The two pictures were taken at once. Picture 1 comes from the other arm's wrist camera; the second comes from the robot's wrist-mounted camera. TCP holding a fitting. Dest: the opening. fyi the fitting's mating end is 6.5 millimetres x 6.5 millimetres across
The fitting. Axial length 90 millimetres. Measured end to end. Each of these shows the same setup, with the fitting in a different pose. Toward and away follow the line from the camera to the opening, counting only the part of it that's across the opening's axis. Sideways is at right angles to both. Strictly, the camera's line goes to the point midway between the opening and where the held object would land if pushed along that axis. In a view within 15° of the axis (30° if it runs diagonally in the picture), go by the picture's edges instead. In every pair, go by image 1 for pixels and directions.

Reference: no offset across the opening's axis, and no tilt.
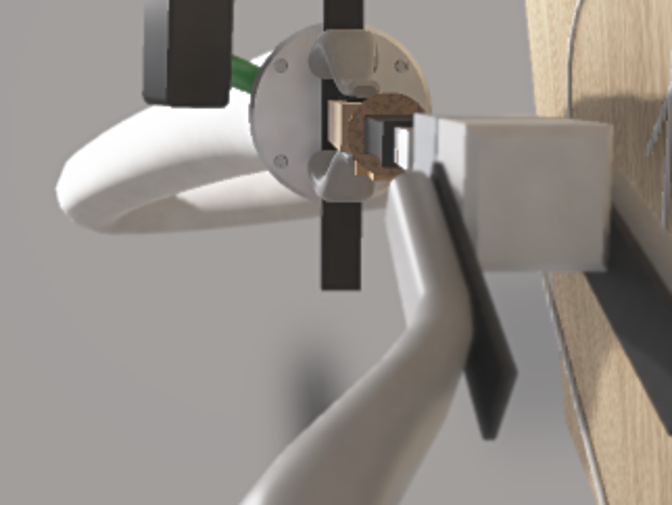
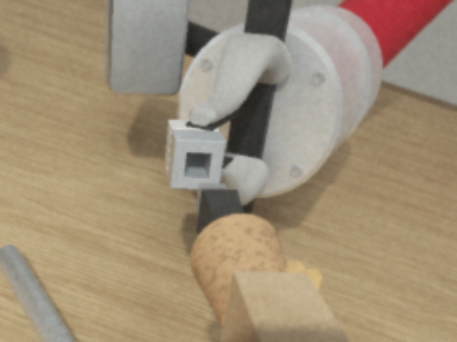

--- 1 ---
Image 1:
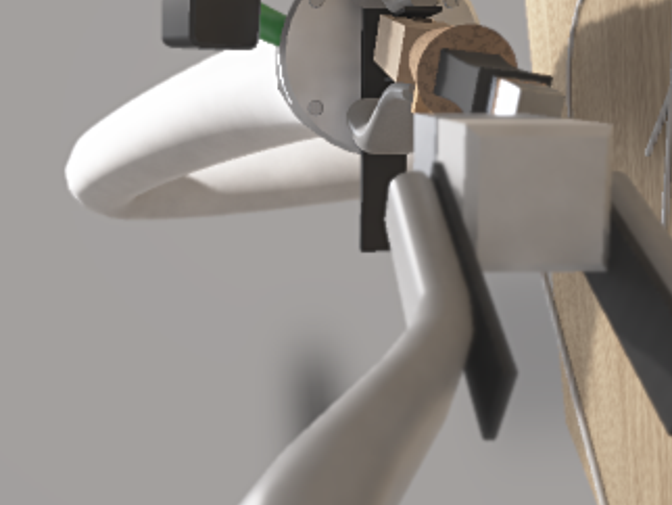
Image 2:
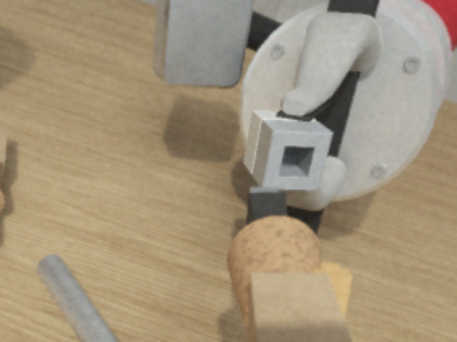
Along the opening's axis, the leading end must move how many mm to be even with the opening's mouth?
0.7 mm
